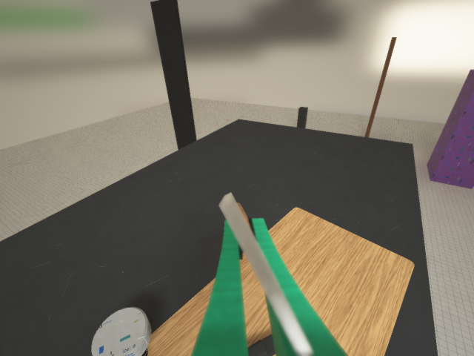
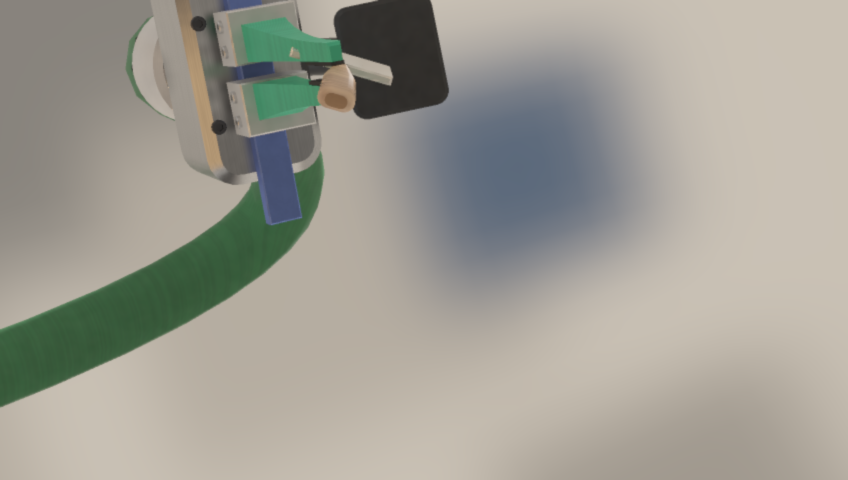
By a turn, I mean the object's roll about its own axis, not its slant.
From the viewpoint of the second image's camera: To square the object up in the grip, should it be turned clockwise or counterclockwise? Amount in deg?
Counterclockwise, 25.5 deg

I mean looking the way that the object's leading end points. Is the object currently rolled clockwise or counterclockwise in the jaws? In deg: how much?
Counterclockwise, 25.5 deg

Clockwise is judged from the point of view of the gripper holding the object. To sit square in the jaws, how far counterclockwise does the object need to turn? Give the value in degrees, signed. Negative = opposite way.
-25.5
